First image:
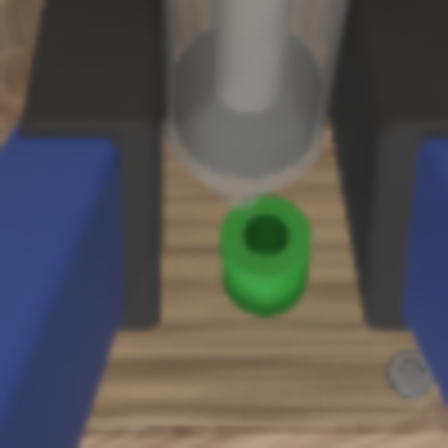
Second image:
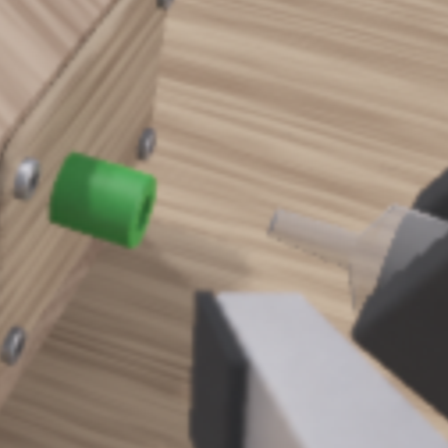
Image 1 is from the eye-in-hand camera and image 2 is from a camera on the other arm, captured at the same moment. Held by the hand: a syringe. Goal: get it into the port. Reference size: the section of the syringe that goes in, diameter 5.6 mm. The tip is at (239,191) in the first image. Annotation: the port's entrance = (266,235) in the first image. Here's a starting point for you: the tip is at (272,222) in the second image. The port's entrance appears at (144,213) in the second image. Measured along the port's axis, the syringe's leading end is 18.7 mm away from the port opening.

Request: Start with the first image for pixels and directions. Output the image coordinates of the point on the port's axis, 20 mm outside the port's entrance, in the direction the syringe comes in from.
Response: (268,164)
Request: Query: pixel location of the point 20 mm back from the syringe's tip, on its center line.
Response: (246,101)
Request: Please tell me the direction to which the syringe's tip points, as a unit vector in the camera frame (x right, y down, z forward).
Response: [0.00, 0.58, 0.81]
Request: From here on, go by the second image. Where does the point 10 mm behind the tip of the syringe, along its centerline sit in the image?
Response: (337,246)
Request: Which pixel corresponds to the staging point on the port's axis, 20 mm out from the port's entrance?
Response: (271,252)
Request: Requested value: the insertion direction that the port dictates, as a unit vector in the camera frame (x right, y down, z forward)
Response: [-0.89, -0.28, 0.36]
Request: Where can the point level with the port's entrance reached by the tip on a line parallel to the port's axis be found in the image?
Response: (154,186)
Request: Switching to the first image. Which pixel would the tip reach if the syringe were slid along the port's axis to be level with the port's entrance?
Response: (239,255)
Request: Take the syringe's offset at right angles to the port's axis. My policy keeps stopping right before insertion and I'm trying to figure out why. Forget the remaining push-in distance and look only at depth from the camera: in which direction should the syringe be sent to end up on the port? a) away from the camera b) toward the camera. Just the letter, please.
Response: a
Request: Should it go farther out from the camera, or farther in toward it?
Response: Farther out from the camera, 2.9 mm.
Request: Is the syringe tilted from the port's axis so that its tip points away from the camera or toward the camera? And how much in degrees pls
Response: 2° toward
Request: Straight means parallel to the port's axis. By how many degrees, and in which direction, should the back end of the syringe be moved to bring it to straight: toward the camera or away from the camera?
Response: 2°, toward the camera
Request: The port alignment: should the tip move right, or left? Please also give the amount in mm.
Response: 3.3 mm right
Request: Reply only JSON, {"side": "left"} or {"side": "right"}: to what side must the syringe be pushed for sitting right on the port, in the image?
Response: {"side": "right"}
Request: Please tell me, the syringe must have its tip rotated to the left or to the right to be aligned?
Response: To the right.
